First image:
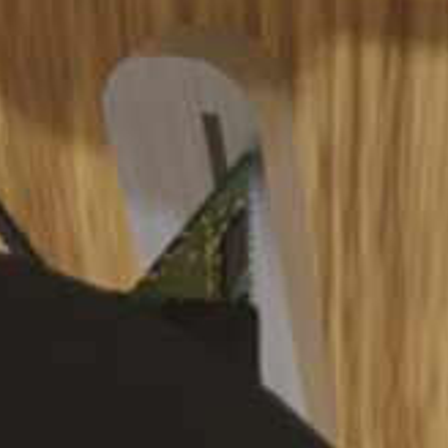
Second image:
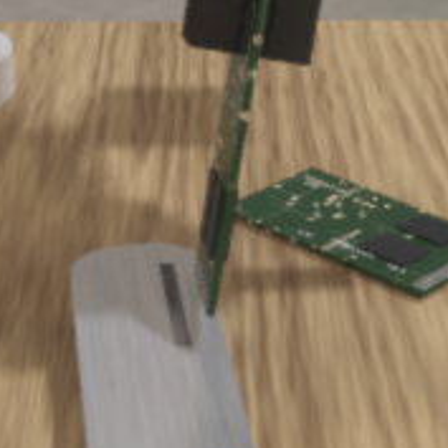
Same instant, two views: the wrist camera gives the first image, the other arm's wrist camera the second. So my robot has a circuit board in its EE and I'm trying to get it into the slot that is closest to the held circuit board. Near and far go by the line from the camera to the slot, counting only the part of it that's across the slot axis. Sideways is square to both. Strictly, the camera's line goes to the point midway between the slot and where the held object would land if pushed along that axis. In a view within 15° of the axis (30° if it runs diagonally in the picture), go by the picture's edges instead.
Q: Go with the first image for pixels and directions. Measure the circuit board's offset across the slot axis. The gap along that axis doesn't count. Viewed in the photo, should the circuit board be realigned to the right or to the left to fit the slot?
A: Left
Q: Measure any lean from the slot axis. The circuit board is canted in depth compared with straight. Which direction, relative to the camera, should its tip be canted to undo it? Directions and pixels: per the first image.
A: Toward the camera
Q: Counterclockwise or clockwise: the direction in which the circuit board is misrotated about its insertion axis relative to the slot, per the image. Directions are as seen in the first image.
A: clockwise
